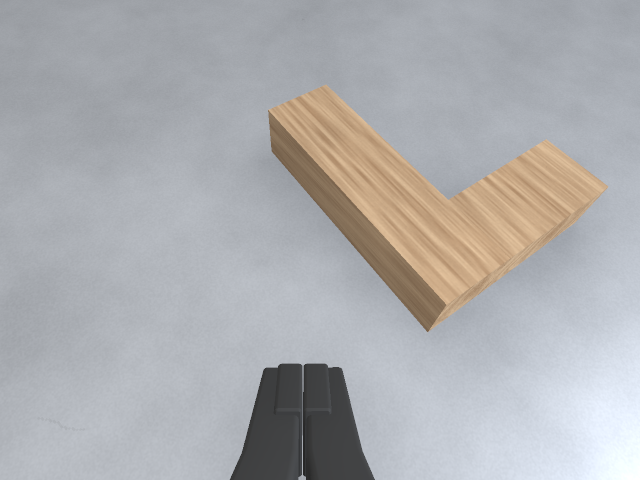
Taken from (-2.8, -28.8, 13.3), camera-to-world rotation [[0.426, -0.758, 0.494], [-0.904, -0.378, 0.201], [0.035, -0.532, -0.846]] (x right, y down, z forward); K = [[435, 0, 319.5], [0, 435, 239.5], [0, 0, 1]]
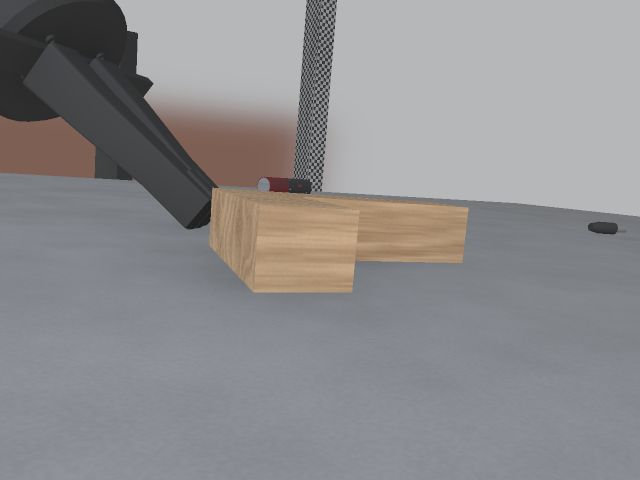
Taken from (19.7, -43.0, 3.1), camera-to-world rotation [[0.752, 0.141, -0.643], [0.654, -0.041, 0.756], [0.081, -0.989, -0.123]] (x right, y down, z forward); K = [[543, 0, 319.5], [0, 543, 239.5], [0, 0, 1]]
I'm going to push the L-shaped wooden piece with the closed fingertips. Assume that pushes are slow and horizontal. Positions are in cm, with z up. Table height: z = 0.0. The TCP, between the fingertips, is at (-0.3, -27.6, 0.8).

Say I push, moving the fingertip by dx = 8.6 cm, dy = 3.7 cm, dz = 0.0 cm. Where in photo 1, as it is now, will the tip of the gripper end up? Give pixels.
(315, 146)

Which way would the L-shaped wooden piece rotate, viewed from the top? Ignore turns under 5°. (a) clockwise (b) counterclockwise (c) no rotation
a

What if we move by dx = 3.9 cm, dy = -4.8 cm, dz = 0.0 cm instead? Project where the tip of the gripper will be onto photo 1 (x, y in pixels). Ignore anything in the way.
(503, 344)

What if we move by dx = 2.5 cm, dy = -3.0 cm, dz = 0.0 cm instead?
(433, 361)

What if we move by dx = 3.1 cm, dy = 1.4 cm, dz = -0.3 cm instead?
(305, 286)

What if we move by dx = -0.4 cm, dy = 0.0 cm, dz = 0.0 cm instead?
(296, 407)
